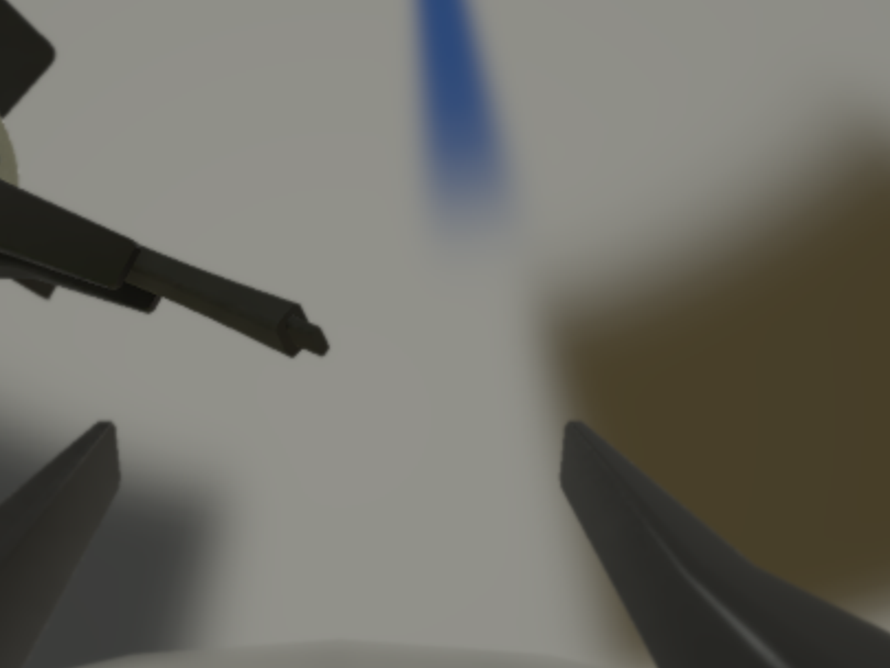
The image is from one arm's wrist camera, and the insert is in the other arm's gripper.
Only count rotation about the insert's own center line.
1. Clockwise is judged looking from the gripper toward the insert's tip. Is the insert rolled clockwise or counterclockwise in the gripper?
Counterclockwise

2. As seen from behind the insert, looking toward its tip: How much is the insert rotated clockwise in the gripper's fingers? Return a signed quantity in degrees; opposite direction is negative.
-17

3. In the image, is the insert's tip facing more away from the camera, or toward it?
Toward
